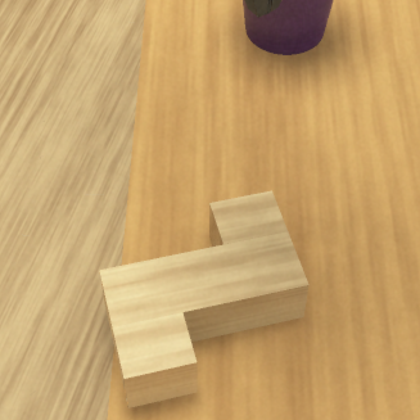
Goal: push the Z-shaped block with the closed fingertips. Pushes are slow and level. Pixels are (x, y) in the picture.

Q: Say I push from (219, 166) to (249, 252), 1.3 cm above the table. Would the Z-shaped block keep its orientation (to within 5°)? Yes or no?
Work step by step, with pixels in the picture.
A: In the picture, it goes mostly down.
The center of mass is at (203, 294).
The push's line passes right of the center of mass.
Pushing down, right of the center of mass, turns it clockwise.
Answer: No
